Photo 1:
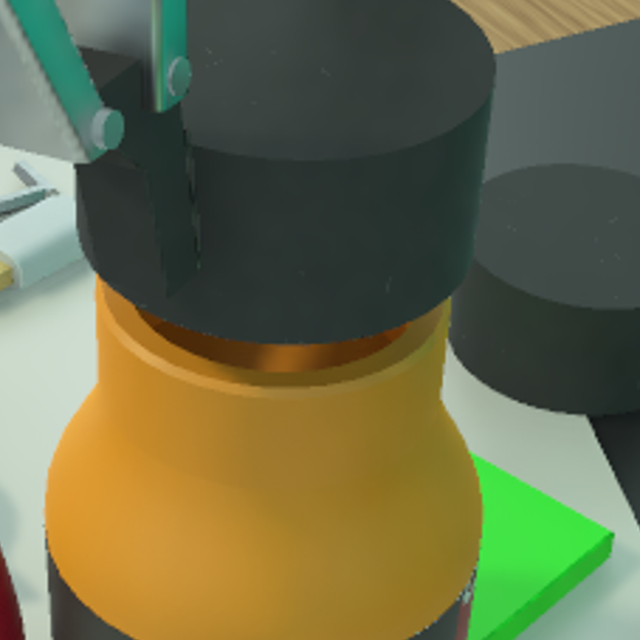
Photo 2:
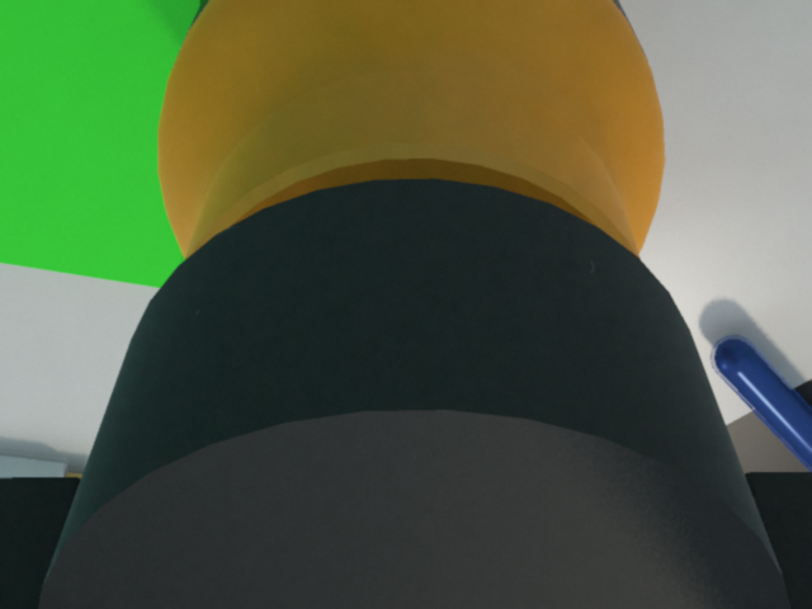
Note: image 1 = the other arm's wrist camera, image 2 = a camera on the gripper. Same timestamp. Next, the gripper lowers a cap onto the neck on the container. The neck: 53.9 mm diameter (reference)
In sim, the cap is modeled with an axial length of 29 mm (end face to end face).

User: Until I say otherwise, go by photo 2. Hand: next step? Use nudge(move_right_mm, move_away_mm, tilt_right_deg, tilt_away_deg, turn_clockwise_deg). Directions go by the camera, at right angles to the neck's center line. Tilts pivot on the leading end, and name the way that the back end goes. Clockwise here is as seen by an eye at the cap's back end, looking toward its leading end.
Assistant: nudge(0.2, 0.0, 0, 0, 0)
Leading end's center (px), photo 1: (277, 228)
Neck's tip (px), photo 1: (275, 284)
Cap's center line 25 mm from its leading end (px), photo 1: (284, 73)
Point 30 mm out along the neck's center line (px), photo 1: (282, 103)
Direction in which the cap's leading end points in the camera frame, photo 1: [-0.09, 0.70, 0.71]
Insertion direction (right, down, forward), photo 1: [-0.09, 0.70, 0.71]
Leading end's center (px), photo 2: (411, 426)
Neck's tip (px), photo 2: (412, 365)
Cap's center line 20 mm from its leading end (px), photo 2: (413, 588)
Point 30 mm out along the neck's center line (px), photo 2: (415, 592)
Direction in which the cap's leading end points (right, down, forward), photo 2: [0.00, -0.60, 0.80]
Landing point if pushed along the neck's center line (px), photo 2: (411, 365)
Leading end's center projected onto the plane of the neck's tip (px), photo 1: (275, 283)

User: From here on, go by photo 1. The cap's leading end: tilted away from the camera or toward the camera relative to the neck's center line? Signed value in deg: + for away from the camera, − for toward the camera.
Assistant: 0
